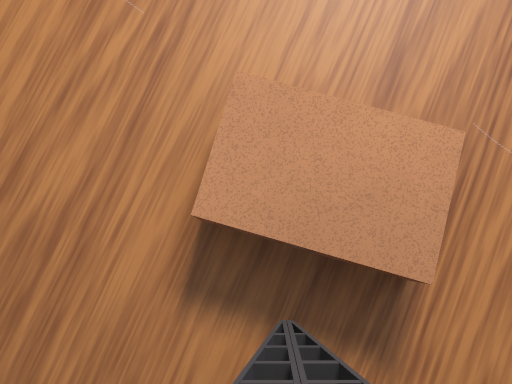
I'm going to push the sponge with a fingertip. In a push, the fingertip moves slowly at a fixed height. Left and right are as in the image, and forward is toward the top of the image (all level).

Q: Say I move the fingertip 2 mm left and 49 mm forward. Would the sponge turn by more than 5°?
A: Yes
